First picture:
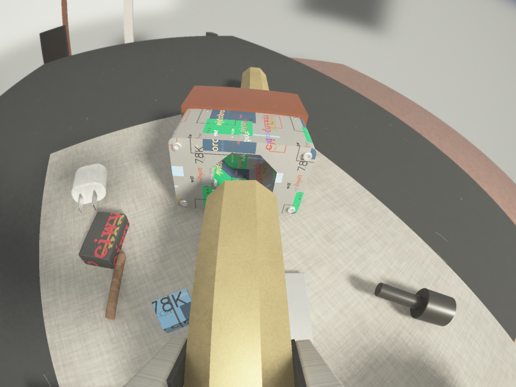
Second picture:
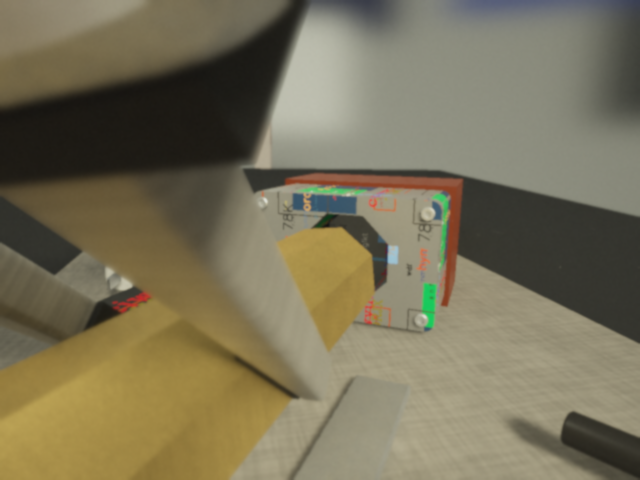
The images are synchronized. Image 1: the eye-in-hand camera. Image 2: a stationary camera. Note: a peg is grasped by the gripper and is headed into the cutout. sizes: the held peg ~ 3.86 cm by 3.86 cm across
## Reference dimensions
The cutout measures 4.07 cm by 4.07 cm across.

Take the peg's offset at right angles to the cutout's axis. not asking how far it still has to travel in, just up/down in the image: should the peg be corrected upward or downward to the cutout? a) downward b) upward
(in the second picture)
b
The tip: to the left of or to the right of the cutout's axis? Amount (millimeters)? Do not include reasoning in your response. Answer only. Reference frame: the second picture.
left, 0.1 mm
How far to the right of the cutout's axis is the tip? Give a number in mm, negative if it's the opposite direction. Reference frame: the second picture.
-0.1
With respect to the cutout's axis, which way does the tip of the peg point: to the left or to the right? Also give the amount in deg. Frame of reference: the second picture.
0°
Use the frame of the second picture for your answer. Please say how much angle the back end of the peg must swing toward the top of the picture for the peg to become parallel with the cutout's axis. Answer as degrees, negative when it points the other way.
0
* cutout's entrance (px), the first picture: (243, 180)
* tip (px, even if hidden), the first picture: (242, 204)
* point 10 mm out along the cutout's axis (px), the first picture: (242, 191)
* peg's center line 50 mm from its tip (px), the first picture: (240, 284)
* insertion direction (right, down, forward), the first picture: [-0.03, -0.69, 0.73]
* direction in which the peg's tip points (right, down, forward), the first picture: [-0.03, -0.69, 0.73]
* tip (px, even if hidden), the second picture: (328, 273)
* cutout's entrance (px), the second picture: (343, 258)
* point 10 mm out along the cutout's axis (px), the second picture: (336, 264)
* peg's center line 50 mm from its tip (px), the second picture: (275, 315)
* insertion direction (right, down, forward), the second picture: [0.36, -0.20, 0.91]
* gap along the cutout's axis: 19.7 mm
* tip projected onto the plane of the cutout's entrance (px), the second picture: (343, 262)
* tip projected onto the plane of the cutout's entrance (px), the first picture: (242, 182)
